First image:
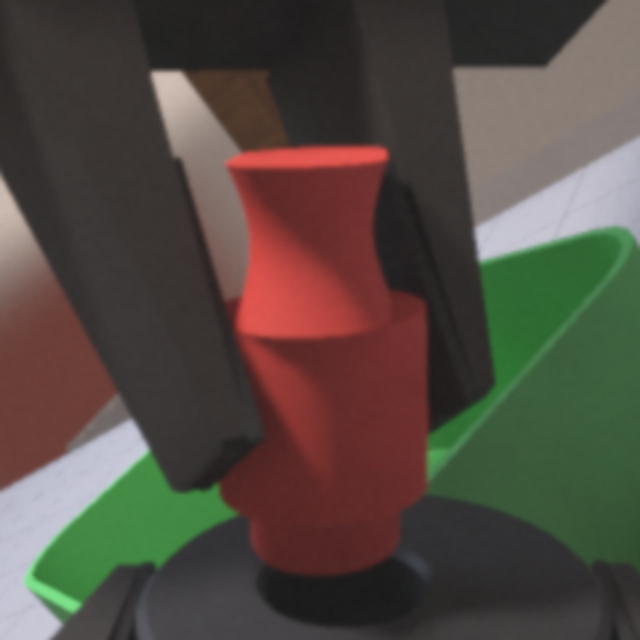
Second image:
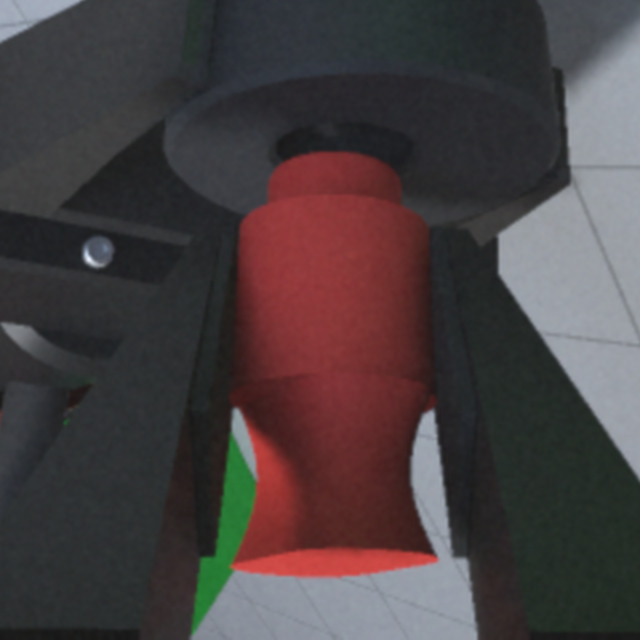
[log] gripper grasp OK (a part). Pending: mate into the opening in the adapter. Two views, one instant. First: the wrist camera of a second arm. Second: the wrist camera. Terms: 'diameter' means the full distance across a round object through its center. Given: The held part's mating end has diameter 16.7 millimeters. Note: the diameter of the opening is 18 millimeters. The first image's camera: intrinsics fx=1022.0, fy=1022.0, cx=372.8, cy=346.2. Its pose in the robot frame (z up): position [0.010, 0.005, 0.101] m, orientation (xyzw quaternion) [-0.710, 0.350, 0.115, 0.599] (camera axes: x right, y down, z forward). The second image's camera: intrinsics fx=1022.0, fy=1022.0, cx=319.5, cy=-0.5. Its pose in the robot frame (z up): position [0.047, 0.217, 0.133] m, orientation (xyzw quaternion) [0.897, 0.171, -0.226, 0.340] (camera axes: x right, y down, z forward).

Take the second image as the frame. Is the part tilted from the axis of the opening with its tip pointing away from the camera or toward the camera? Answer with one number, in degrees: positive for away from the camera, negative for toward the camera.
2
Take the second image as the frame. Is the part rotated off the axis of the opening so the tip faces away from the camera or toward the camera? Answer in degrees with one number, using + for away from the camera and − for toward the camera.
2
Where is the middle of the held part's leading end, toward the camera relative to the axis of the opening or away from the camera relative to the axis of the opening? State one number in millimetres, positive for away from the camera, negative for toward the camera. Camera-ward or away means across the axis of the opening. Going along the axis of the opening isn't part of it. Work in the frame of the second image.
-2
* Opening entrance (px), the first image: [345, 579]
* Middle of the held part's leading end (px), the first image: [326, 541]
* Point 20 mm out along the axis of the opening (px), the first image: [343, 411]
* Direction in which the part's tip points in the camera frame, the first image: [0.03, 0.97, 0.25]
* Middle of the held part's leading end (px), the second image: [334, 180]
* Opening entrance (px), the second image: [344, 156]
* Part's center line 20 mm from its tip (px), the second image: [333, 340]
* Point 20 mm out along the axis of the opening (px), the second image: [345, 311]
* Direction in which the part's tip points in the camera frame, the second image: [0.02, -0.82, 0.57]
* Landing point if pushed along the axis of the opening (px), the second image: [334, 149]
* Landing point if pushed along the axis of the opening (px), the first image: [327, 575]
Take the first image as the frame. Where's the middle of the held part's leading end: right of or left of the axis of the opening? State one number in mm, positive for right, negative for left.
-2
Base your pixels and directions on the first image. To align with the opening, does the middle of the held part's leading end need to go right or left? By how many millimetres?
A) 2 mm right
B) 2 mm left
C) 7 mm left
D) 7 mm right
A
